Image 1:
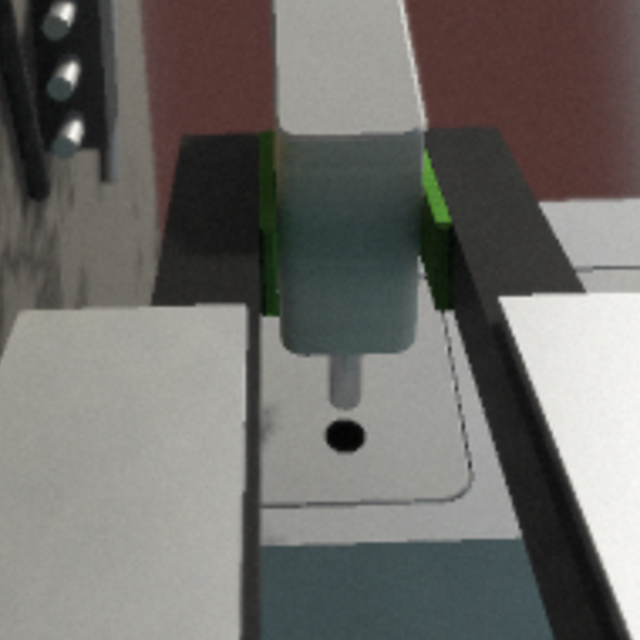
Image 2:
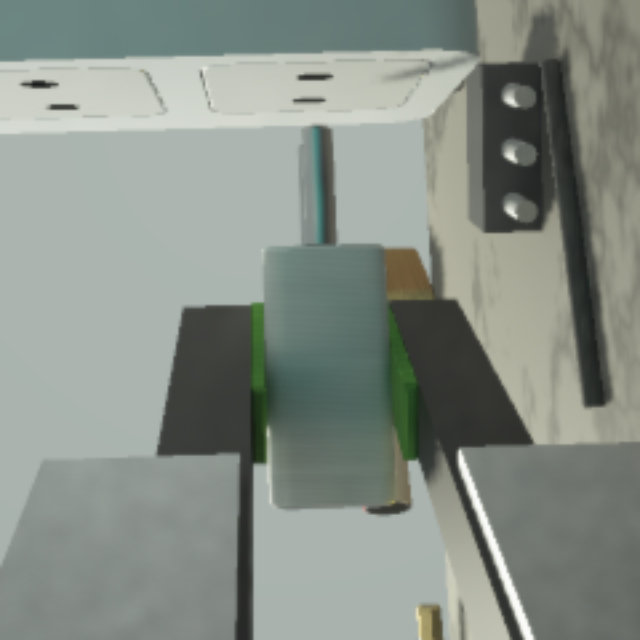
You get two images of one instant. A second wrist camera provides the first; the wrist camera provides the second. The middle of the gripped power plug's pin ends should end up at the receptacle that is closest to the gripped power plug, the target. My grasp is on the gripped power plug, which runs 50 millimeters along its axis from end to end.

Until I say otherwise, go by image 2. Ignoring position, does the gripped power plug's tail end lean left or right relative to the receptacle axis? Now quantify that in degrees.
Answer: 0.0°
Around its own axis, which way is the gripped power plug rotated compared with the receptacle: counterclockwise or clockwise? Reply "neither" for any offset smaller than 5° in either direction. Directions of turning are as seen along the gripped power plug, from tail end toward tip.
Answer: neither
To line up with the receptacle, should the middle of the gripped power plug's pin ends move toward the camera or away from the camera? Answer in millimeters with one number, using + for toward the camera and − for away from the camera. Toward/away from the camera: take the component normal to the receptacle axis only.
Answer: 0.0
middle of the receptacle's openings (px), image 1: (340, 379)
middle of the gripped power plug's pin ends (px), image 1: (340, 343)
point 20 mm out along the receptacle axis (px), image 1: (341, 273)
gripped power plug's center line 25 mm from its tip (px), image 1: (340, 203)
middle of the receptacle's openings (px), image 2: (311, 89)
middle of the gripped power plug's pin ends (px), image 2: (314, 136)
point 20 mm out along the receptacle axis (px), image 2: (316, 222)
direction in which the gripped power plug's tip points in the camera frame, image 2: [-0.03, -0.99, 0.16]
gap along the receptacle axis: 7.1 mm
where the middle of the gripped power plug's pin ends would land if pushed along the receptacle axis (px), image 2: (312, 89)
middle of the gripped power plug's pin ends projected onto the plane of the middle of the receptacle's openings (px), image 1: (340, 379)
